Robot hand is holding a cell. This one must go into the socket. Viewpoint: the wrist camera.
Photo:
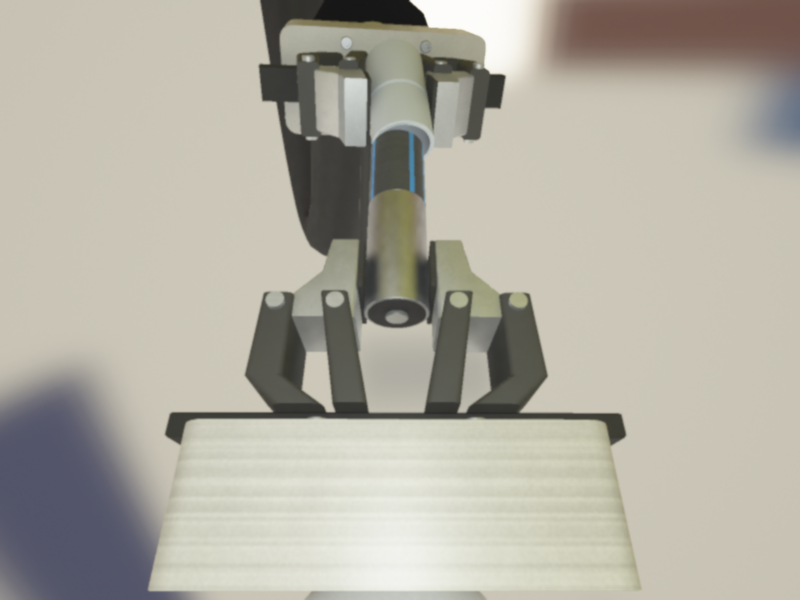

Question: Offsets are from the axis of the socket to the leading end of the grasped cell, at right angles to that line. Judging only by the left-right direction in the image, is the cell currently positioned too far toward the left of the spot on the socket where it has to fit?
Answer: Yes
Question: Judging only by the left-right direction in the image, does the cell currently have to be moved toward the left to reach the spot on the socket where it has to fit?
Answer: No
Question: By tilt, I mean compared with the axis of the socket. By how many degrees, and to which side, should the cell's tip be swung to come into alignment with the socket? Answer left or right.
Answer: 5 degrees, left
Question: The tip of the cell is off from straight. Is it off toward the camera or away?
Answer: away
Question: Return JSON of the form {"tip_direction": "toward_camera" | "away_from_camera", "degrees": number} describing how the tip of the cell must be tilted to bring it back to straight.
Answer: {"tip_direction": "toward_camera", "degrees": 5}
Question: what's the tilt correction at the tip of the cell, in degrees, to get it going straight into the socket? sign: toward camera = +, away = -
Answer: +5°
